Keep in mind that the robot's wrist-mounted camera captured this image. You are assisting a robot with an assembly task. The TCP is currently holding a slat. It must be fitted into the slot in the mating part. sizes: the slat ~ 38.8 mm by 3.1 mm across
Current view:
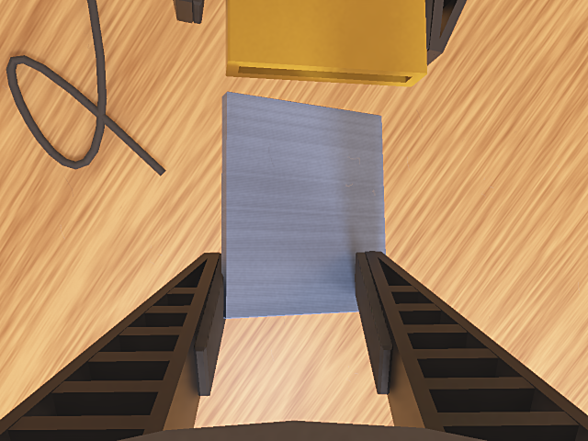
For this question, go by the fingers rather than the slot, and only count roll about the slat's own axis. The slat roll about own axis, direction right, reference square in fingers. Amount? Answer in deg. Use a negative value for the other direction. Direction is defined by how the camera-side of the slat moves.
+26
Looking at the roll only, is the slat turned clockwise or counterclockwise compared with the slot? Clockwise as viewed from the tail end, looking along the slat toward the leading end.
clockwise
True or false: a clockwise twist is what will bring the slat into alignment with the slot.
False
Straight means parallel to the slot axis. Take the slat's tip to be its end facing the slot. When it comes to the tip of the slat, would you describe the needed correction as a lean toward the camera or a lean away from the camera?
Toward
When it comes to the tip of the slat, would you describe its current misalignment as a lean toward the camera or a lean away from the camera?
Away
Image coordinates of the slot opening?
(326, 74)
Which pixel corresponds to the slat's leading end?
(306, 106)
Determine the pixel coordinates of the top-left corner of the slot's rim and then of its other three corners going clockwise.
(239, 66), (412, 76), (405, 82), (237, 73)
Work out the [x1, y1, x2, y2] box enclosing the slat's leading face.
[221, 90, 381, 118]
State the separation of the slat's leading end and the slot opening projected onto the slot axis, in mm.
7 mm
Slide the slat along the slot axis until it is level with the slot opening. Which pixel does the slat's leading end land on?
(306, 74)
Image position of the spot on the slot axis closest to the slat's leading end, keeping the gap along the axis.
(326, 106)
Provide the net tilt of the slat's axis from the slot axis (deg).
2 degrees
